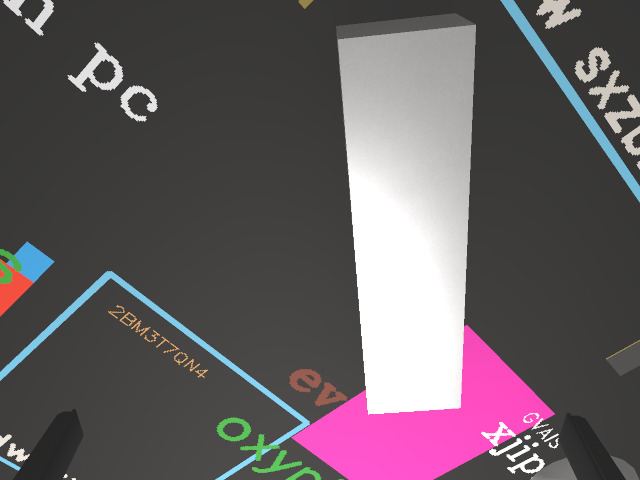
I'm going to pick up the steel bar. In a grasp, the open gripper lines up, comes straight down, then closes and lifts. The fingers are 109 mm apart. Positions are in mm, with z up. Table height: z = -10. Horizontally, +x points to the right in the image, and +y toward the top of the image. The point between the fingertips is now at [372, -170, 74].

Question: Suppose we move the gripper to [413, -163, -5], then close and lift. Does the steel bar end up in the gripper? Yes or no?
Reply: Yes
